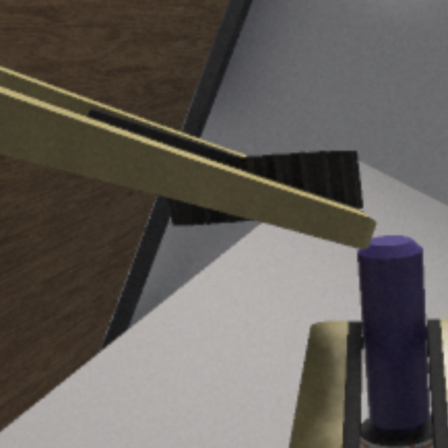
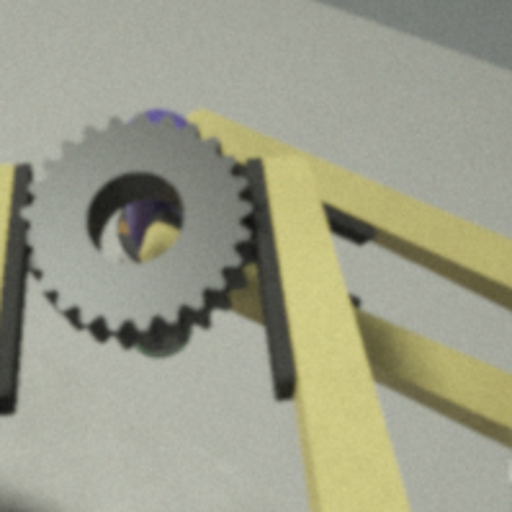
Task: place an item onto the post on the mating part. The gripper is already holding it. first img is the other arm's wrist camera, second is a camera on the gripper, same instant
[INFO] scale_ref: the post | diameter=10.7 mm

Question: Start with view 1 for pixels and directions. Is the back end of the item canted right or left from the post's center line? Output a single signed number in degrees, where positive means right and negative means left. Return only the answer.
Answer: -2
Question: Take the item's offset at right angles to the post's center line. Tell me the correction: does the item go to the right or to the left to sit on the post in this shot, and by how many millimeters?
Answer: To the right, 18.2 millimeters
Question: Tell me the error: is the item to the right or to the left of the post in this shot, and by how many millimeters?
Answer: To the left, 18.2 millimeters
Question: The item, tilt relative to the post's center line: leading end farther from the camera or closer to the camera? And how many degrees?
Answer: Closer, 9°
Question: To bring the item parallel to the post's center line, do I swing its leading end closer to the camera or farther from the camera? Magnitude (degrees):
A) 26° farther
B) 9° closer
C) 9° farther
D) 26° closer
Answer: C
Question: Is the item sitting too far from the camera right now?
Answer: No
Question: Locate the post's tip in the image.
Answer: [389, 240]
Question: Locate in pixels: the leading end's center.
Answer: [270, 216]
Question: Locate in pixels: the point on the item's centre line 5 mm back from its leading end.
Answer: [265, 183]
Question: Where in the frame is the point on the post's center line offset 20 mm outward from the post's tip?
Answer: [382, 112]
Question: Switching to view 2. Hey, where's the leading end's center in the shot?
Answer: [147, 242]
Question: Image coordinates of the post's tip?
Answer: [159, 136]
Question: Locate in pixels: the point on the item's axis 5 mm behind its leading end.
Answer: [140, 228]
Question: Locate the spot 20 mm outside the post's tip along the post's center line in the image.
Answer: [158, 60]
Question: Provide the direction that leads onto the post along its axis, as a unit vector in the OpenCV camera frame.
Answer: [-0.08, 0.40, 0.91]
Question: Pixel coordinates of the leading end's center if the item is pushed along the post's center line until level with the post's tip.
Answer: [147, 257]
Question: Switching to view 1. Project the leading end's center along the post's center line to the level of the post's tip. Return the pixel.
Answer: [273, 250]
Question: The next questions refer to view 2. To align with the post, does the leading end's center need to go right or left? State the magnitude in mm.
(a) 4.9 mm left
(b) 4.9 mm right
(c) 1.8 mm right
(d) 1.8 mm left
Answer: c
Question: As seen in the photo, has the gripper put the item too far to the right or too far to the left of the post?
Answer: It has put it too far to the left.
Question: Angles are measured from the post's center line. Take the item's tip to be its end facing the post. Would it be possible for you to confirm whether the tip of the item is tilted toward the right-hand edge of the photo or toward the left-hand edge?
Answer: It is tilted toward the right-hand edge.
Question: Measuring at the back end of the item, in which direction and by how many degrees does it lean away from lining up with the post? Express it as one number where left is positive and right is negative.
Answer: +9°
